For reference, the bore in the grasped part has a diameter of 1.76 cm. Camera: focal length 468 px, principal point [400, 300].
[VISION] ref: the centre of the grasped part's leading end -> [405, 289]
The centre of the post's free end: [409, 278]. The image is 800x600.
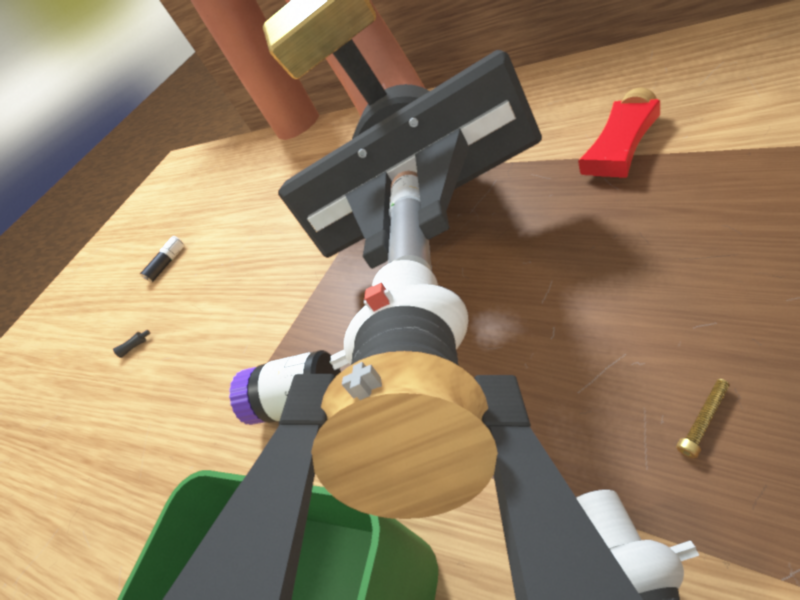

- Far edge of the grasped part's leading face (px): [405, 316]
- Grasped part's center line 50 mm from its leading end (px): [404, 393]
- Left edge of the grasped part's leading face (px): [372, 289]
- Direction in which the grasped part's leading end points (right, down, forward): [0.01, -0.52, 0.85]
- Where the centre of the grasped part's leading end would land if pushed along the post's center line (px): [405, 270]
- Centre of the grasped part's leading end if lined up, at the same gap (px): [409, 297]

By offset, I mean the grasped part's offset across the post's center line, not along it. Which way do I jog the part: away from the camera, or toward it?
away

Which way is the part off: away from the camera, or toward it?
toward
